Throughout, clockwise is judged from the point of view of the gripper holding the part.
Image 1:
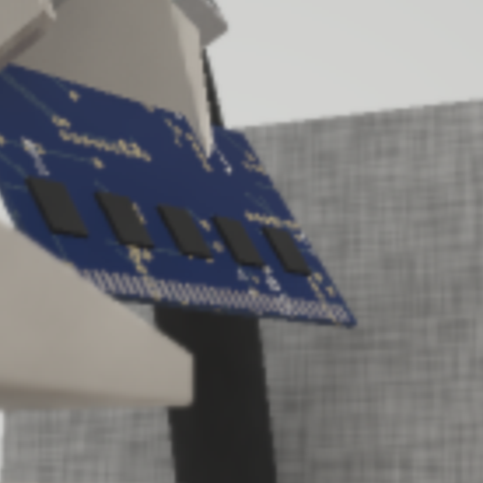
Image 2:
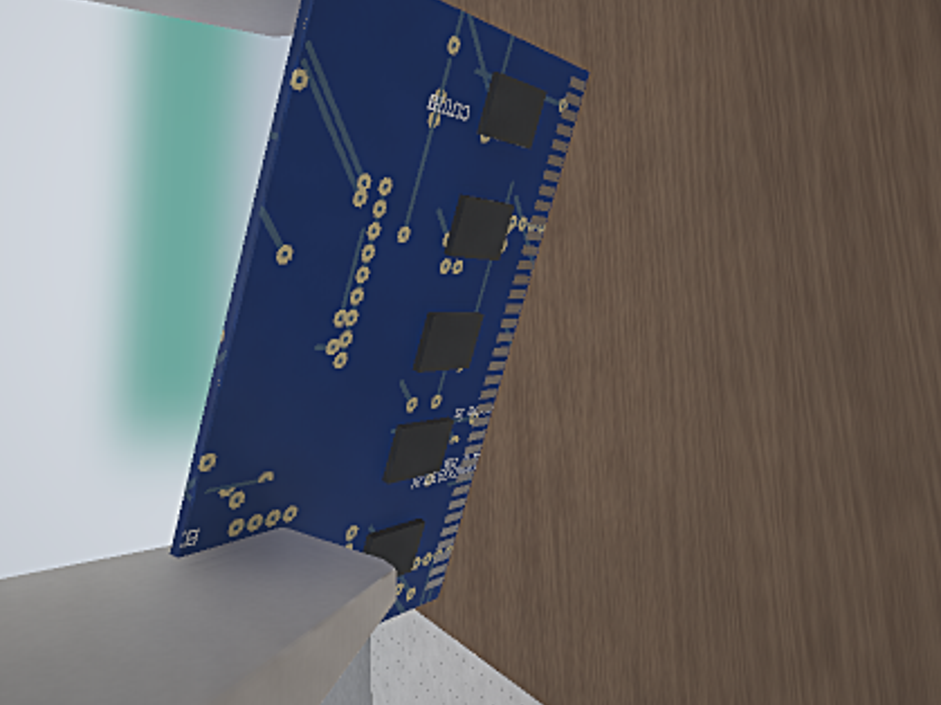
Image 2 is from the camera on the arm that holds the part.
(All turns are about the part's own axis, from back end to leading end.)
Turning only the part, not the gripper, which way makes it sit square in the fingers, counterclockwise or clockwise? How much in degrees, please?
Counterclockwise, 17.8°
